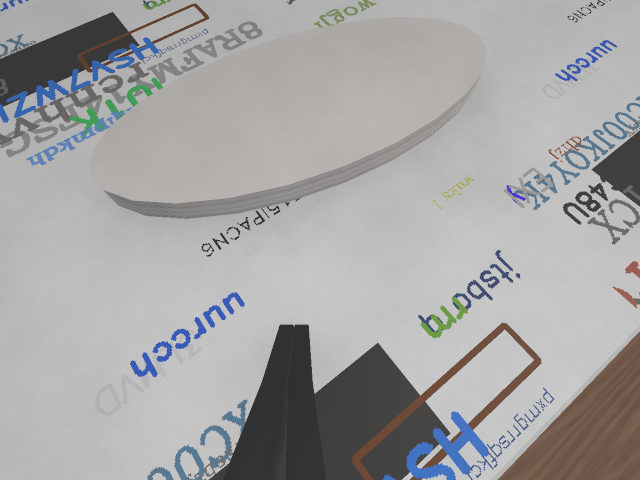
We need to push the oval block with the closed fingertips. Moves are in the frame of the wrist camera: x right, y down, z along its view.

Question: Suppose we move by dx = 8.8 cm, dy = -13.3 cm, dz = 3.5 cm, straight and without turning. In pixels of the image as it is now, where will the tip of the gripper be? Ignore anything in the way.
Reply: (495, 22)

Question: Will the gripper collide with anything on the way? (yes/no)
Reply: no

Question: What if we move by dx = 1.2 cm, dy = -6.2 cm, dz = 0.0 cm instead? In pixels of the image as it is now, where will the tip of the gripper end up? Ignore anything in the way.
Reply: (328, 166)

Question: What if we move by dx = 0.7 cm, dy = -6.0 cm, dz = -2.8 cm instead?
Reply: (314, 153)

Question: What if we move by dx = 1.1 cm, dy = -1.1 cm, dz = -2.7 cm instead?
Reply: (326, 330)
